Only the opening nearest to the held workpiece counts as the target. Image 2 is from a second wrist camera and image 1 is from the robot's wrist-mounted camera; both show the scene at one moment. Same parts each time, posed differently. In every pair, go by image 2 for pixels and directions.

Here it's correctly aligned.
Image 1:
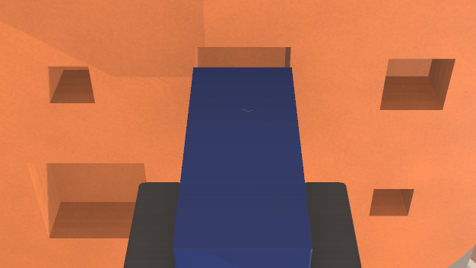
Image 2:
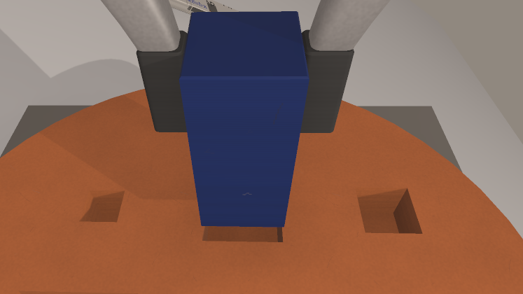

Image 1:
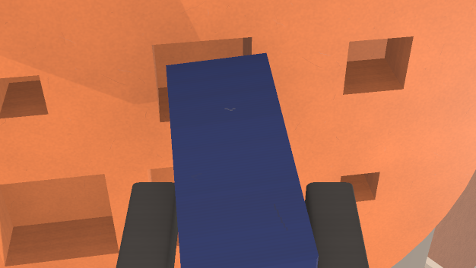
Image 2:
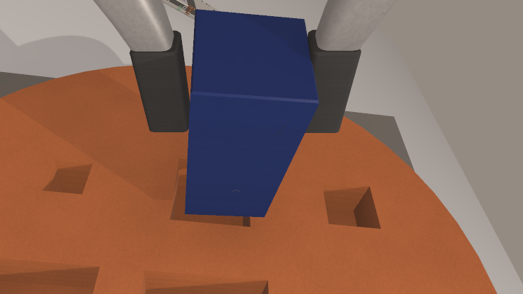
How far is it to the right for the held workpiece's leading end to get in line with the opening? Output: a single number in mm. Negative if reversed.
-3.4
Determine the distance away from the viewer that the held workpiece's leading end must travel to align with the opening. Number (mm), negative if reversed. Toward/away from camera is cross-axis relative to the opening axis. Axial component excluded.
-0.4
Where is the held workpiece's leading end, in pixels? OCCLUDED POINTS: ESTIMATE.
(224, 181)
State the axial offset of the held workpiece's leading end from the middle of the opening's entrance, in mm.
5.6 mm

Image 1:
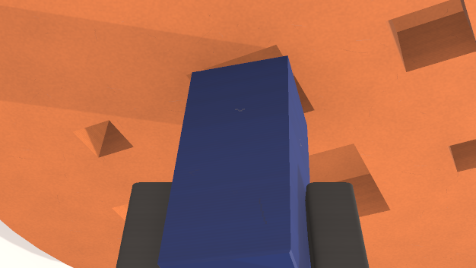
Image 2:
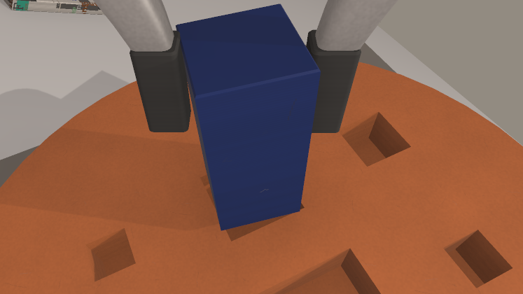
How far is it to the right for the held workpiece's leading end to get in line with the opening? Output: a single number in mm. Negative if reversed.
0.0
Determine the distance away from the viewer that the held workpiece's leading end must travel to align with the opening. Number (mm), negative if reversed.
0.0
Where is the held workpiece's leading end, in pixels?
(250, 188)
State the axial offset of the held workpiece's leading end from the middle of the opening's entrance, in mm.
2.1 mm

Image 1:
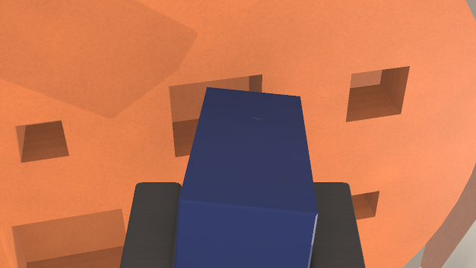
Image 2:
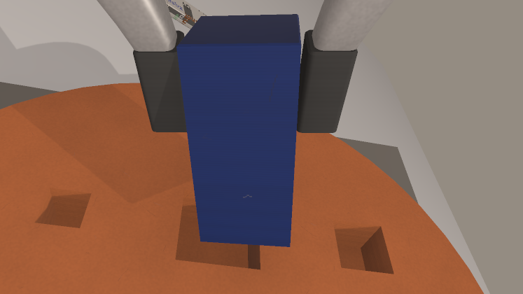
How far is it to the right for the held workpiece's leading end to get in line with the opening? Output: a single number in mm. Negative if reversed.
-6.7
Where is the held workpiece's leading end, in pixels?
(248, 215)
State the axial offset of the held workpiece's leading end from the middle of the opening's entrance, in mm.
8.5 mm
